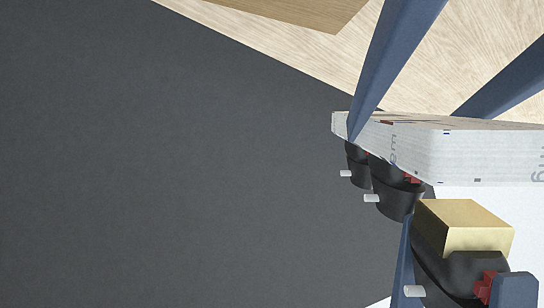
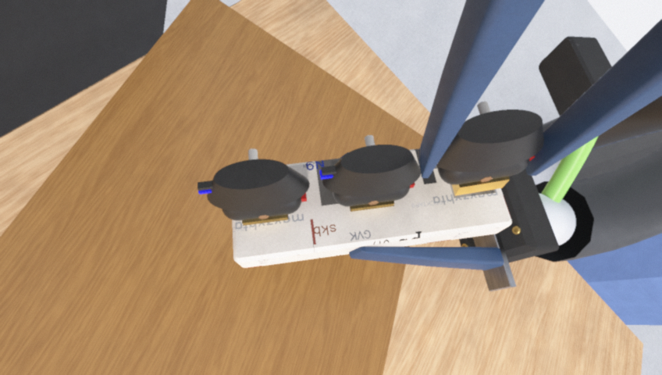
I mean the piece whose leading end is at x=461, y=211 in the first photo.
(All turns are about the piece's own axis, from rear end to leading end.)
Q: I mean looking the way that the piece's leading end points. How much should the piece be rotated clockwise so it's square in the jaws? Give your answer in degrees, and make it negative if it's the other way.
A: 6
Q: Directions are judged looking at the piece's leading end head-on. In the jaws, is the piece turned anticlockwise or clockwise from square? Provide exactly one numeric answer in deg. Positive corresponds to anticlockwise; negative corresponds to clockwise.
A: -6
